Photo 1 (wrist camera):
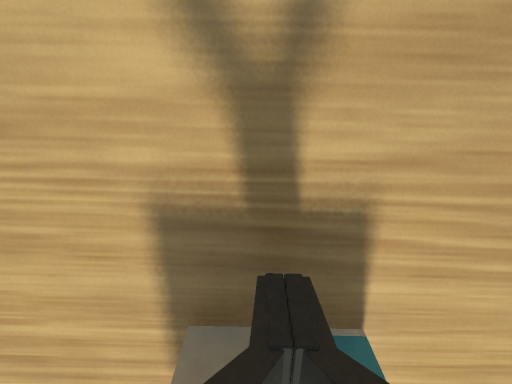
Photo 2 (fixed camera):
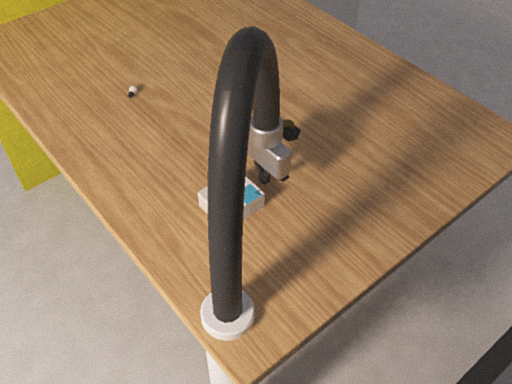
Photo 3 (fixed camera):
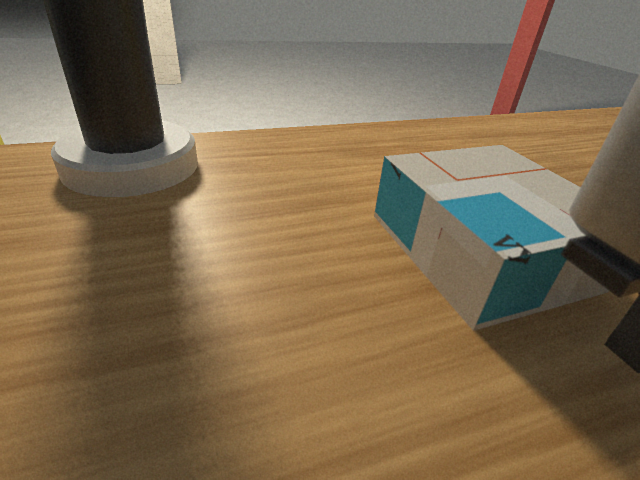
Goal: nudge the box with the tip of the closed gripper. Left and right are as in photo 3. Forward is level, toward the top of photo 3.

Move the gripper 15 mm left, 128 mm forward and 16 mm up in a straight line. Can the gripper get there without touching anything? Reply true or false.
false
